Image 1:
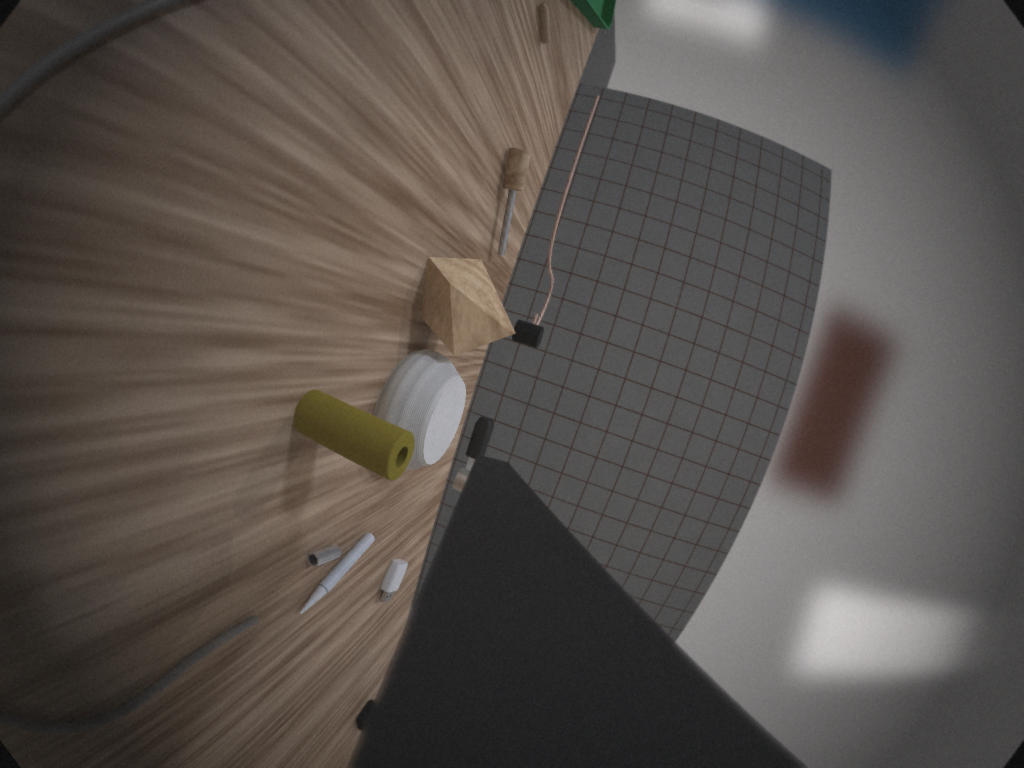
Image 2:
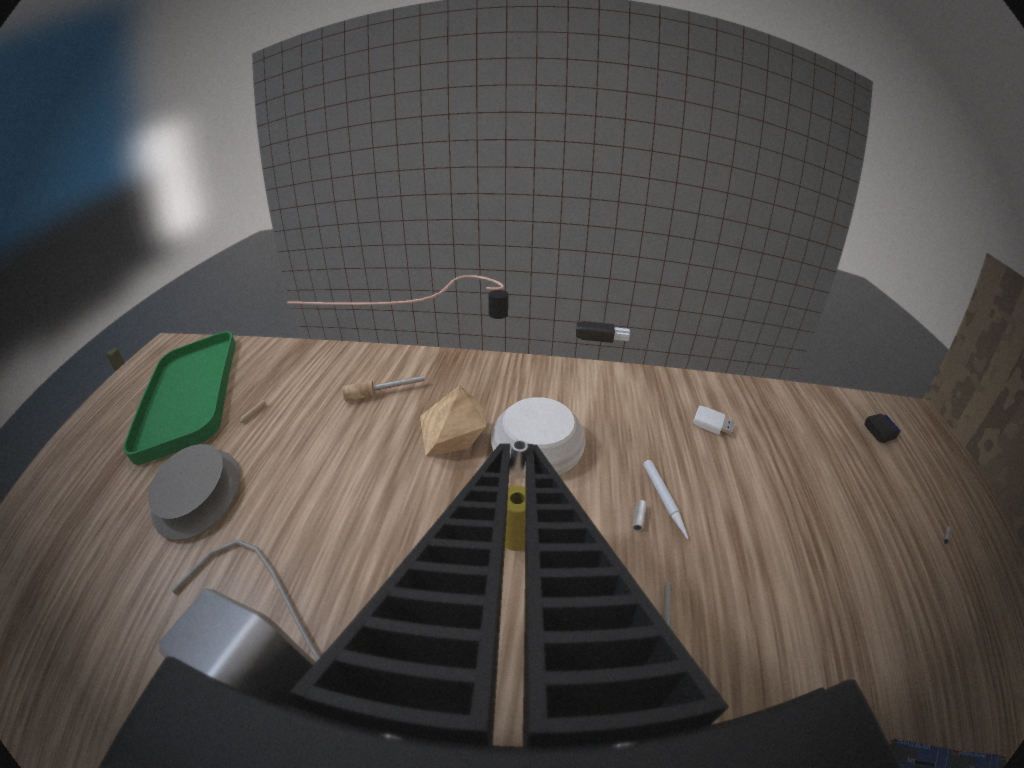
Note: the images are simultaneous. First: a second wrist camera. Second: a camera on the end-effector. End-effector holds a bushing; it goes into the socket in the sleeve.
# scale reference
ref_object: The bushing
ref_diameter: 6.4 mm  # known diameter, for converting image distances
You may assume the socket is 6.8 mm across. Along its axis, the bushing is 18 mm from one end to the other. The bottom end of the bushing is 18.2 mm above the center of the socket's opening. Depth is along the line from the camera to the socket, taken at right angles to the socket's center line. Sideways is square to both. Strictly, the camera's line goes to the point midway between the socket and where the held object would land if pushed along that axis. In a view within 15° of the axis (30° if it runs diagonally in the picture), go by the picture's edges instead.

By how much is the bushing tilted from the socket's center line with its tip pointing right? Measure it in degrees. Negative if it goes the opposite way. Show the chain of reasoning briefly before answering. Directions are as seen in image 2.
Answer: Tip at (516, 472)
10 mm back along its center line: (518, 457)
If it were straight, that would be at (516, 457)
The difference has a component of 1.7 px right
At about 2.43 px/mm, that's 1.7 / 2.43 = 0.7 mm
Its back end leans asin(0.7 / 10) = 4° that way, so its tip points left
Answer: -4
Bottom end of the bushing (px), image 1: (458, 477)
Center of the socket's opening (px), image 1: (401, 456)
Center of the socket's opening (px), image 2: (517, 498)
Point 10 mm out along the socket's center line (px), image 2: (517, 485)
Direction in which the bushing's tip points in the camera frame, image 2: [-0.08, 0.79, 0.61]
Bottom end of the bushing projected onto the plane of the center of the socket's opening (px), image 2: (515, 497)
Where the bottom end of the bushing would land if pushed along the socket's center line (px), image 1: (403, 453)
